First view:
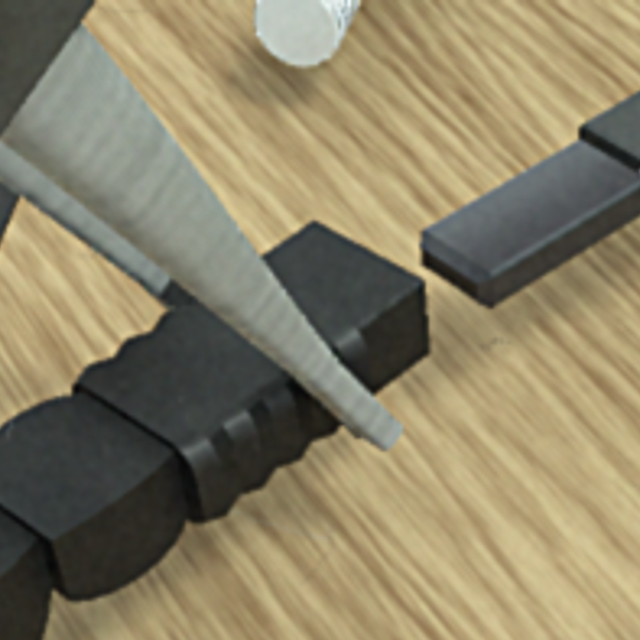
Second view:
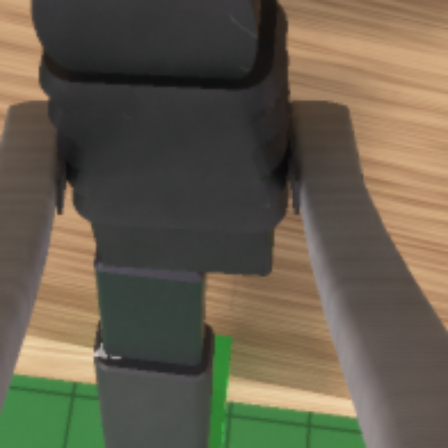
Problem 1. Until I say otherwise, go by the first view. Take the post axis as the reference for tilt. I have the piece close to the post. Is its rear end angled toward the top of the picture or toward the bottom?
Bottom
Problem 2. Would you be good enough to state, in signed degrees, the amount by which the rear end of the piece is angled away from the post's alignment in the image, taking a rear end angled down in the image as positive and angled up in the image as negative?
+4°
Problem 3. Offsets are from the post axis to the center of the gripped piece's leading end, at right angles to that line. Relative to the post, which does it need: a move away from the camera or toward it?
toward
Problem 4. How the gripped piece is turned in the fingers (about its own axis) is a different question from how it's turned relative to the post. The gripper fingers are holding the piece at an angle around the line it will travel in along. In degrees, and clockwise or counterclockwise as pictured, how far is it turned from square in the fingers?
6 degrees, clockwise
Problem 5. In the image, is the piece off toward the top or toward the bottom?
Top
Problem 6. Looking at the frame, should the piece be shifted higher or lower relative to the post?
Lower
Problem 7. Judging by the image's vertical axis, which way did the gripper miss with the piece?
Up
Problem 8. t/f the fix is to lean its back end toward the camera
false
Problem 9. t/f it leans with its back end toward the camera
true
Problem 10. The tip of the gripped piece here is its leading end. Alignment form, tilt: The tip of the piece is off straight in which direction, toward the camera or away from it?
The tip is off straight by 2° away from the camera.
